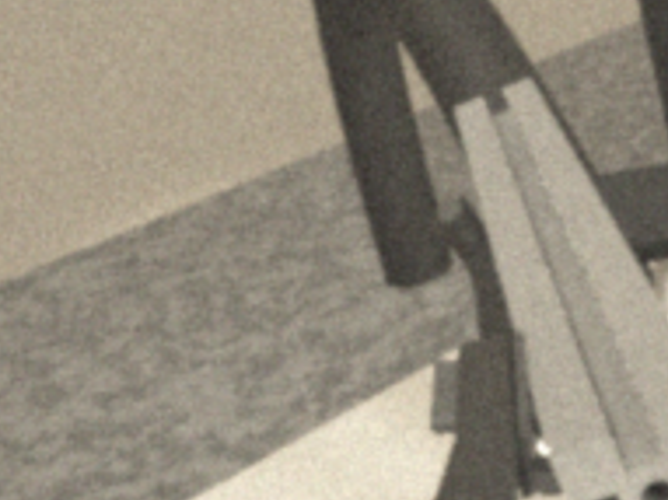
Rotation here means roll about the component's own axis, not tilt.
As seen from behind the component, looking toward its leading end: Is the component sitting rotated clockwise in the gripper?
no
